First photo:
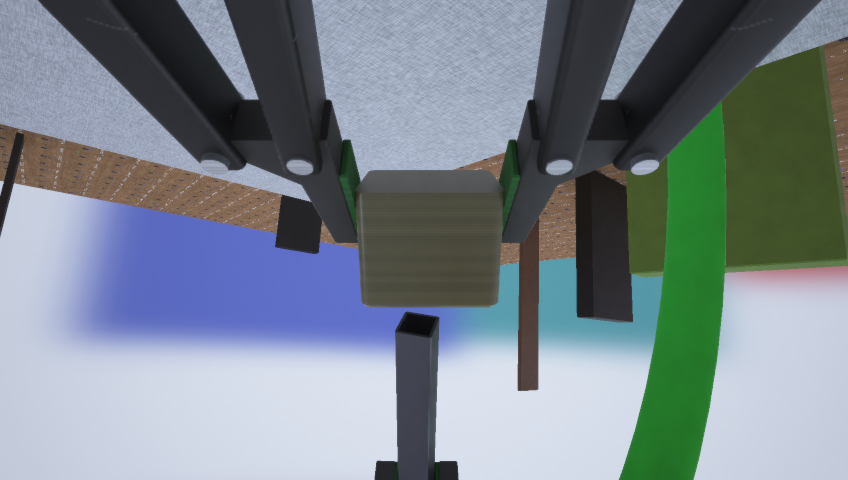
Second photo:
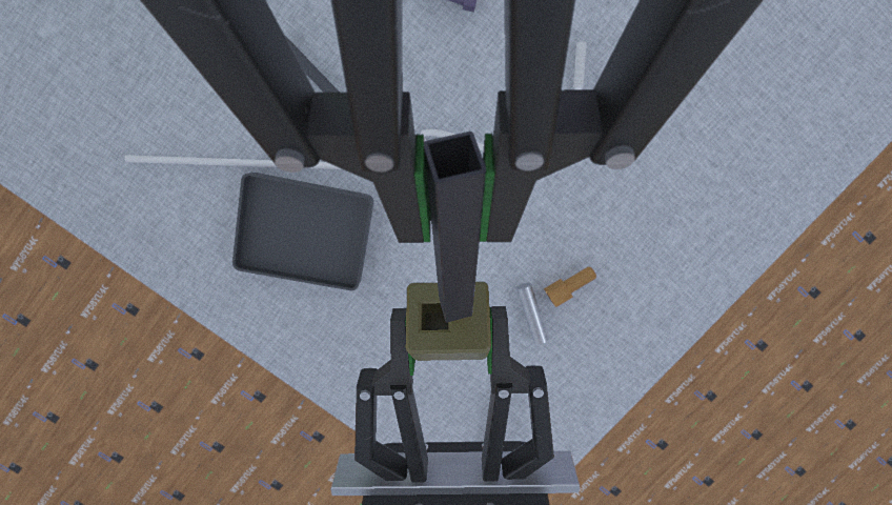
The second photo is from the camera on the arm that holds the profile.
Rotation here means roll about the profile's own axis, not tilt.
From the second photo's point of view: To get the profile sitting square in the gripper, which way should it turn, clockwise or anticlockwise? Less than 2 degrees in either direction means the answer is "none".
clockwise

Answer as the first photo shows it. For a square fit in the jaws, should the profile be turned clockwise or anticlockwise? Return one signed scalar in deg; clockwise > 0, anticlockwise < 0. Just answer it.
-15
